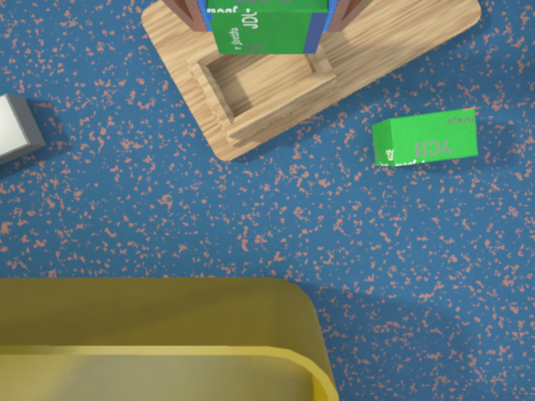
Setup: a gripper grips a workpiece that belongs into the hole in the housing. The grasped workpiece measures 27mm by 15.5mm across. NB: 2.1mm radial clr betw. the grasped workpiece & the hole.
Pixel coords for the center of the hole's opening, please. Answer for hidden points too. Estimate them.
(260, 66)
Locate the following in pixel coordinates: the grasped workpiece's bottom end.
(267, 27)
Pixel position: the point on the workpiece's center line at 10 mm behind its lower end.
(267, 8)
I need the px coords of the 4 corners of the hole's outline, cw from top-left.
(205, 63), (288, 14), (316, 70), (234, 116)
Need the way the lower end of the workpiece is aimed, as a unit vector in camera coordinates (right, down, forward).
[0.00, 0.00, 1.00]
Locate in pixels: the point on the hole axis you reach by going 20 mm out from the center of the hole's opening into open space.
(257, 46)
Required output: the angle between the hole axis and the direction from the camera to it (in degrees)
14.7
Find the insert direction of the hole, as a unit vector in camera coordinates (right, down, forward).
[0.02, -0.12, 0.99]
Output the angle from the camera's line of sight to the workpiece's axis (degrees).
26.7
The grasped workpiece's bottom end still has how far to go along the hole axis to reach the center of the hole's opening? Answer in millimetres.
Unclear when looking along the axis: roughly 11 to 24 mm. A side view would help.
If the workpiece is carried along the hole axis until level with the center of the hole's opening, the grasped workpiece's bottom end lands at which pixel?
(268, 45)
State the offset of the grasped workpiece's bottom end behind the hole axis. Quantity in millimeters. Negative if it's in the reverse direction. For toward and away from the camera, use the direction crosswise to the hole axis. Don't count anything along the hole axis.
6.4
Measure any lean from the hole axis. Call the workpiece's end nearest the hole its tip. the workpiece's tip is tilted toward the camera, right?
yes
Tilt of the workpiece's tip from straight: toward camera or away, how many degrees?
Toward, 6.5°
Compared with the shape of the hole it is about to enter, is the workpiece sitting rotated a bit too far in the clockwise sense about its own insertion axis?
Yes
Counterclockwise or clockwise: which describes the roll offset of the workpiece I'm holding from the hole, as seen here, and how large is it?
Clockwise, 28.6°.
